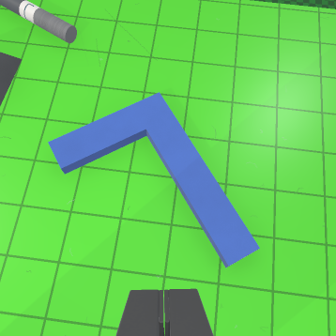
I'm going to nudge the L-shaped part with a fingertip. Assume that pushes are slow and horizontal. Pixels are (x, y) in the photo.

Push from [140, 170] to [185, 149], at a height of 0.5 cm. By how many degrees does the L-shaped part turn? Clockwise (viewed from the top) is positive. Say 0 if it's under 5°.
0
